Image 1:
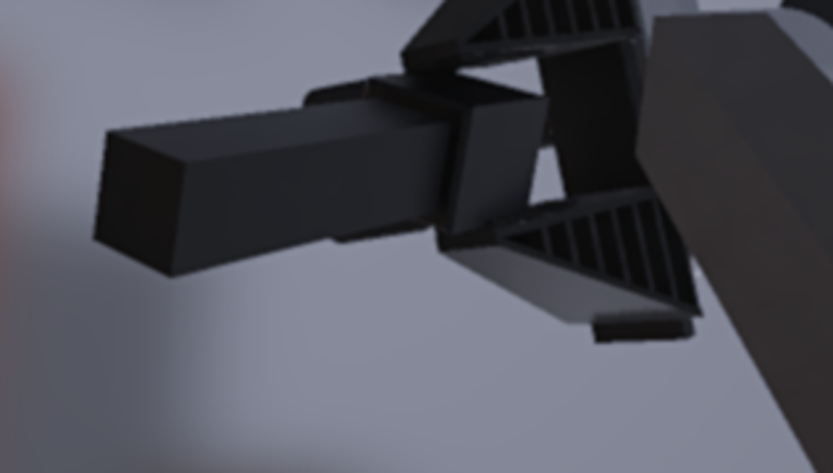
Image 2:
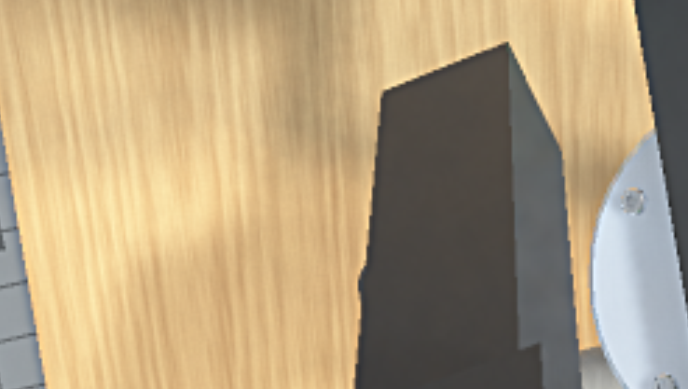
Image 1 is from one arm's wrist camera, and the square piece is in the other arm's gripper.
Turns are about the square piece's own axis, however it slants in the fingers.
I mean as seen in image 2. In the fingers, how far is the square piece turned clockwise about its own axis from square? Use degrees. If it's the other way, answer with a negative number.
-24.1
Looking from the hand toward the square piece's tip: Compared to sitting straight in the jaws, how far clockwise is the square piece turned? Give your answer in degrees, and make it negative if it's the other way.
-24.1
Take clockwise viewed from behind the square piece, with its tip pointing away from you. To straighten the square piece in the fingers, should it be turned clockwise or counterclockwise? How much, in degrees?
24.1 deg clockwise
